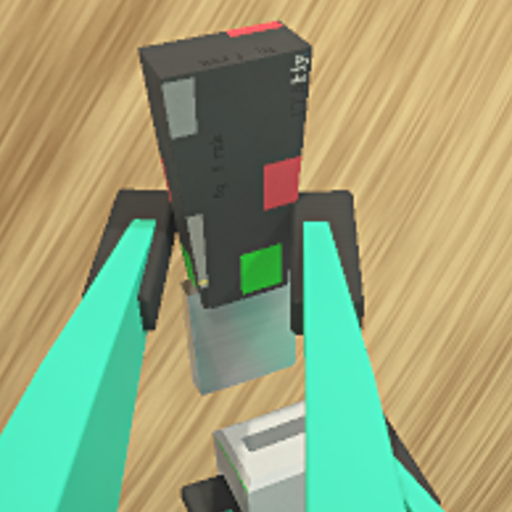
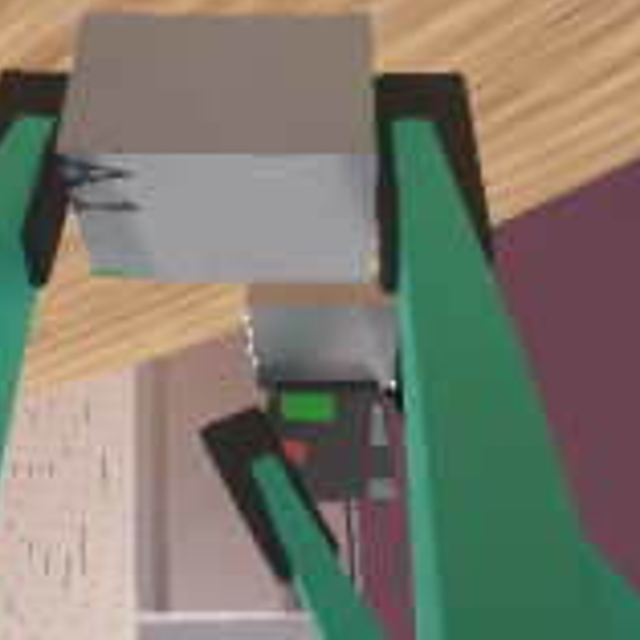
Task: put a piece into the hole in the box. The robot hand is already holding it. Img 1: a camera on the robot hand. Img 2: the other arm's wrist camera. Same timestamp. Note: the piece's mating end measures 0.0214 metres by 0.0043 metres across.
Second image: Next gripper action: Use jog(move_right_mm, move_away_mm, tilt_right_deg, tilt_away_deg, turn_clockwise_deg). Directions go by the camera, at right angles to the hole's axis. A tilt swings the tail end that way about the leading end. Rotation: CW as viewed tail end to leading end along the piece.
jog(-9.4, -0.1, 0, 0, 0)

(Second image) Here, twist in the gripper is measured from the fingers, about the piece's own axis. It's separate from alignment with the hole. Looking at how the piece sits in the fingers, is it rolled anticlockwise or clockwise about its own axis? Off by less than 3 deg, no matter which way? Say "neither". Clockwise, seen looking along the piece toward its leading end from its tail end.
anticlockwise
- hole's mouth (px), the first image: (289, 429)
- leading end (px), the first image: (244, 374)
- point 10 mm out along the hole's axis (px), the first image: (289, 402)
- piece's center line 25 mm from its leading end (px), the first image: (238, 286)
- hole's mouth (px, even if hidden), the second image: (243, 211)
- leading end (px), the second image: (322, 293)
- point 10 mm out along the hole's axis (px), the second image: (248, 251)
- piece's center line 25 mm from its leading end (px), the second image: (324, 367)
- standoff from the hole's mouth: 23 mm
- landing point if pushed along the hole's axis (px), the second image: (319, 205)
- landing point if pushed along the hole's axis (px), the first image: (250, 440)
